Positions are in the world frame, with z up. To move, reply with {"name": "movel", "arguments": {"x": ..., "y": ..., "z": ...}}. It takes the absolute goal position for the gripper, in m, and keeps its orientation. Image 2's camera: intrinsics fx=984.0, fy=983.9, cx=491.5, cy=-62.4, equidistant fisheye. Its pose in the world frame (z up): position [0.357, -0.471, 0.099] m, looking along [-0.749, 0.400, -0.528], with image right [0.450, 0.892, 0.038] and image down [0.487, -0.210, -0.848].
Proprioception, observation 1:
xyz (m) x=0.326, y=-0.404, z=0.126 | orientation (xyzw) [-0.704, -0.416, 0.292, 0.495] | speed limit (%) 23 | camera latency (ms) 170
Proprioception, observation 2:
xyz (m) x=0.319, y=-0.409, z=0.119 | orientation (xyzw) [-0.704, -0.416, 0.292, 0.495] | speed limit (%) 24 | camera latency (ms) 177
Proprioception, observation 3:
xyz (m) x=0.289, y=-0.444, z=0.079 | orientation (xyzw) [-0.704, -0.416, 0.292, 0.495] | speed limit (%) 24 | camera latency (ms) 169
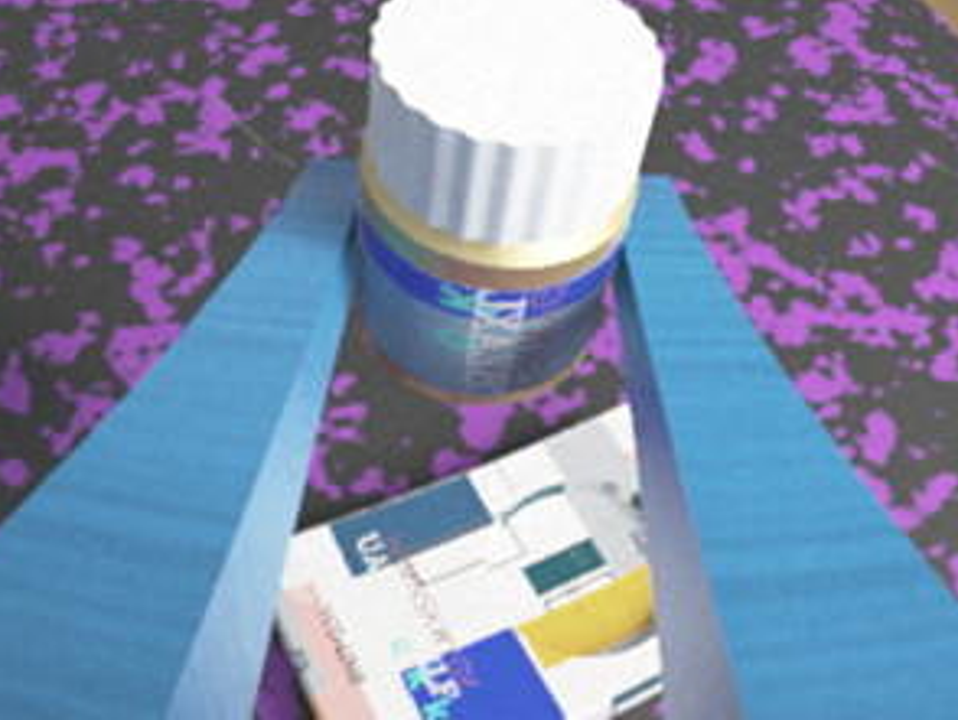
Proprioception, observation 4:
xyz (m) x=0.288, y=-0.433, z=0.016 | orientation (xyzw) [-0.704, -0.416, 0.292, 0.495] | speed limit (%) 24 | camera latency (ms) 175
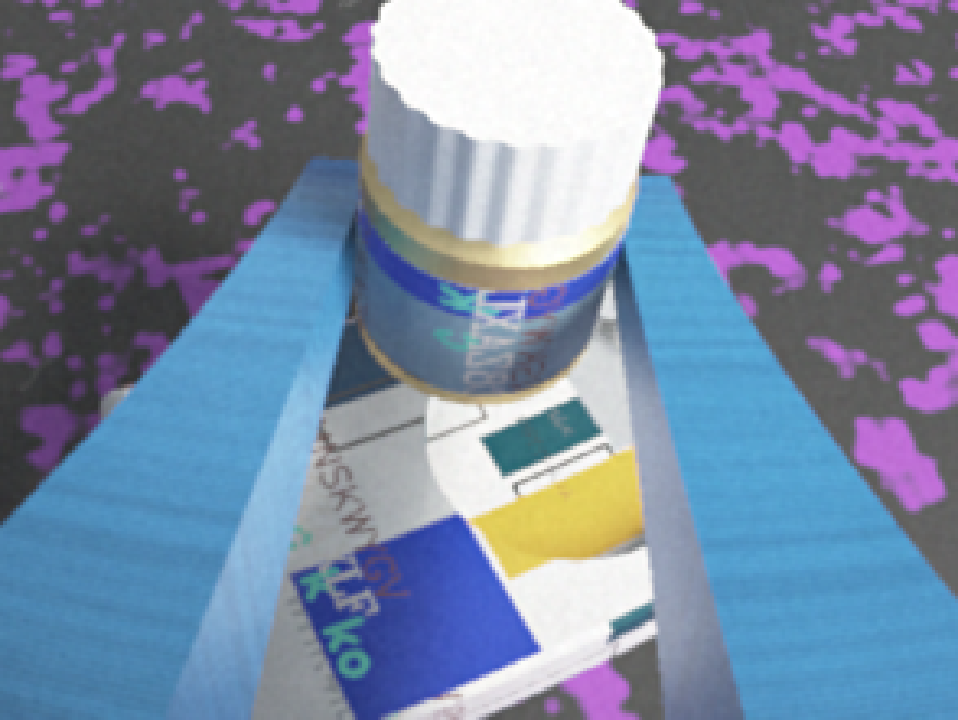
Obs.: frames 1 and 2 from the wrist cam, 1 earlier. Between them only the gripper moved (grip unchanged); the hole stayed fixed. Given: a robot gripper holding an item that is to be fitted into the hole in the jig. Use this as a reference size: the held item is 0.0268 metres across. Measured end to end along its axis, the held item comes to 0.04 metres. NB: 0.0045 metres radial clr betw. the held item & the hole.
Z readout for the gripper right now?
0.016 m

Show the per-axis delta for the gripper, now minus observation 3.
x=-0.001, y=0.011, z=-0.063

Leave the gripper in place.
{"name": "movel", "arguments": {"x": 0.288, "y": -0.433, "z": 0.016}}
